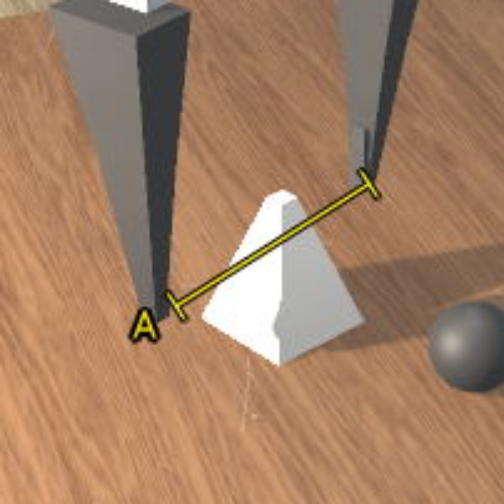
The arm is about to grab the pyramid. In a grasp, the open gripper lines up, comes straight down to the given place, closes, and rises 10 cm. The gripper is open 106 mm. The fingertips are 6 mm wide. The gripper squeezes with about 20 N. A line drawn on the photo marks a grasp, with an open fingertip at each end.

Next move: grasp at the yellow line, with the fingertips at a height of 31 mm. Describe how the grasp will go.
It's held firmly, and lifts cleanly.
